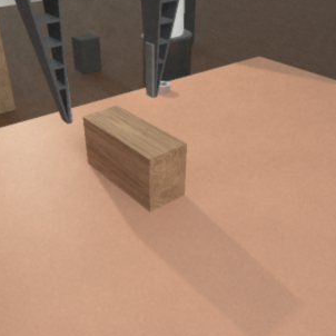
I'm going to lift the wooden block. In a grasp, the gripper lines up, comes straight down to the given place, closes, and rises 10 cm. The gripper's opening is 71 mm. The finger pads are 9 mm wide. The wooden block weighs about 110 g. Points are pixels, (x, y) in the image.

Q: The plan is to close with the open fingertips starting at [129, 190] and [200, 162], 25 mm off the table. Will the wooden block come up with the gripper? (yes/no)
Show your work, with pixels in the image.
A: Way in: clear.
The fingers overlap it by 26 mm from their tips.
Width at the pads: 38 mm
Once gripped, the pads press on it head-on.
Weight: about 110 g
Center of mass: [132, 154], 46 mm horizontally from the middle of where it's gripped
The pads can hold that.
Answer: yes
